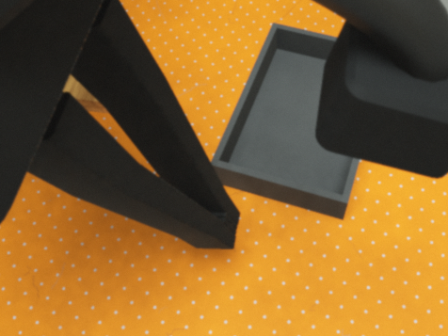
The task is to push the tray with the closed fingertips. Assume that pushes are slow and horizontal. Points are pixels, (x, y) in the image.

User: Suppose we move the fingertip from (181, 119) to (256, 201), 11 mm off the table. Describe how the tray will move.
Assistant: It slides, and turns counterclockwise by about 30° (seen from above).
